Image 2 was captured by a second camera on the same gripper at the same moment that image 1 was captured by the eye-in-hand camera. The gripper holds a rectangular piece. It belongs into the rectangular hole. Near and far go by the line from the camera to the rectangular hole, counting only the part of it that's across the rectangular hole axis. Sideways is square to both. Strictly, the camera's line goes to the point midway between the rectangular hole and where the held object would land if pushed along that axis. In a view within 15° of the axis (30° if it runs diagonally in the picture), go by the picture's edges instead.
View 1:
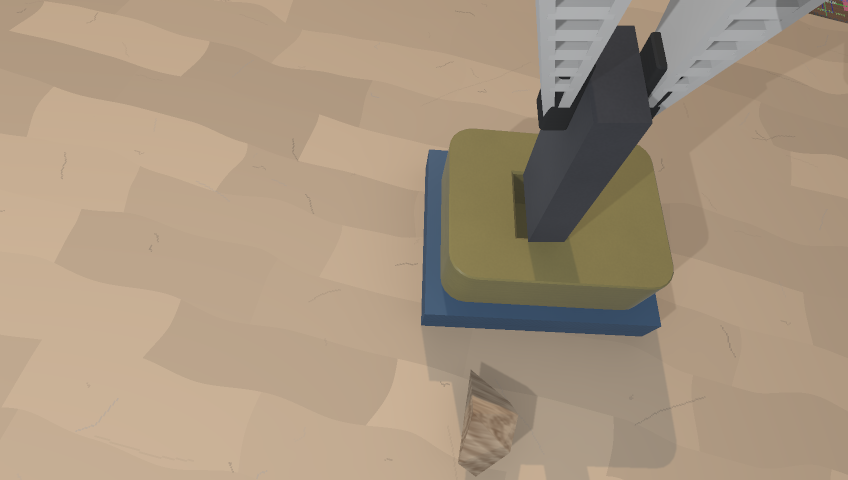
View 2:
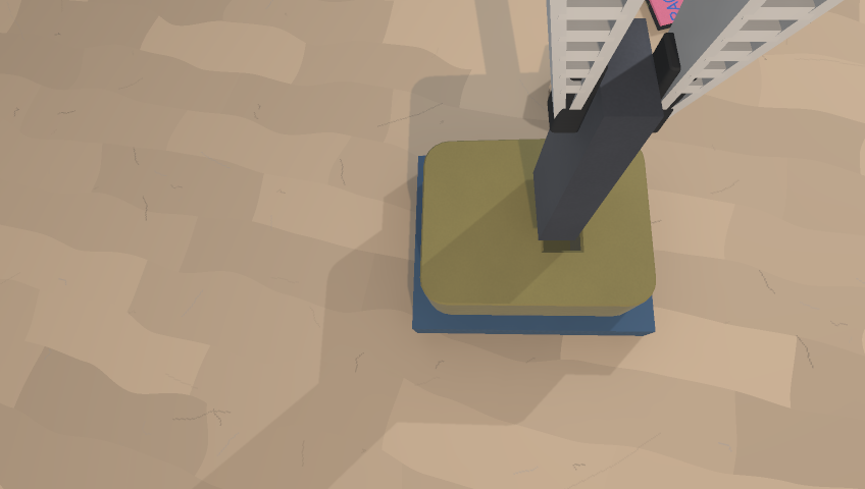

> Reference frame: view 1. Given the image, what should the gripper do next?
Tilt the rectangular piece's tail end 2 degrees right and 7 degrees farther from the camera, pivoting on its lower end. Move the rectangular piece 4.0 mm left and 0.6 mm farther from the camera. Then guide it straight in.
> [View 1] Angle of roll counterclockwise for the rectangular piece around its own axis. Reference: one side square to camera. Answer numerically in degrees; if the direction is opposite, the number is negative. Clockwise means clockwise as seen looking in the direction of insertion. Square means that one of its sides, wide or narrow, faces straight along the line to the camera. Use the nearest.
30
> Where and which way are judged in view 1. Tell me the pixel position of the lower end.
[543, 207]
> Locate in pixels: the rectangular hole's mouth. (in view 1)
[532, 204]
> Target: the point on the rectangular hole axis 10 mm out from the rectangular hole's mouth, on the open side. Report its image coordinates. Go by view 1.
[540, 192]
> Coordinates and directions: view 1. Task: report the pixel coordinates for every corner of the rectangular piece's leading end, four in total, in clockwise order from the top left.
[523, 174], [557, 174], [564, 242], [528, 242]
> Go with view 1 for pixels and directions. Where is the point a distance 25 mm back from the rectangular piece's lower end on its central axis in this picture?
[558, 178]
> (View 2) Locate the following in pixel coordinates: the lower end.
[553, 205]
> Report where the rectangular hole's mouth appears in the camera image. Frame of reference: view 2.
[560, 214]
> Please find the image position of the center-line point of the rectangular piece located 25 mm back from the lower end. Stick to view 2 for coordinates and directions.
[569, 175]
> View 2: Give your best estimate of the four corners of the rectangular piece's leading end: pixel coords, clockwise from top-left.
[533, 172], [567, 172], [574, 240], [538, 240]
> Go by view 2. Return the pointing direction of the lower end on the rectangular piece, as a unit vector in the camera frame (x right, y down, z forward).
[0.00, 0.35, 0.94]
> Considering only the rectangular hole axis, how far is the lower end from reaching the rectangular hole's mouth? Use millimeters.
2.9 mm
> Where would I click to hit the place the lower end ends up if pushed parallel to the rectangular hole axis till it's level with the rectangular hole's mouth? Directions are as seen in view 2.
[552, 208]
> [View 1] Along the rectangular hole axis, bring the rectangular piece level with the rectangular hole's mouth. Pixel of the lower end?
[540, 210]
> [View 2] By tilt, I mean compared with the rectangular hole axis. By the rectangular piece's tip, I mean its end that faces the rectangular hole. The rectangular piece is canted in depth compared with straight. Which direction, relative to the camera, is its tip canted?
Toward the camera
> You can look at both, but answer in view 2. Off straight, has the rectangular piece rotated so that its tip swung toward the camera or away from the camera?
Toward the camera
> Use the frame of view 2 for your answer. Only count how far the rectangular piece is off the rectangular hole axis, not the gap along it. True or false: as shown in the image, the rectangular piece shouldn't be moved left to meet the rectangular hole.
True
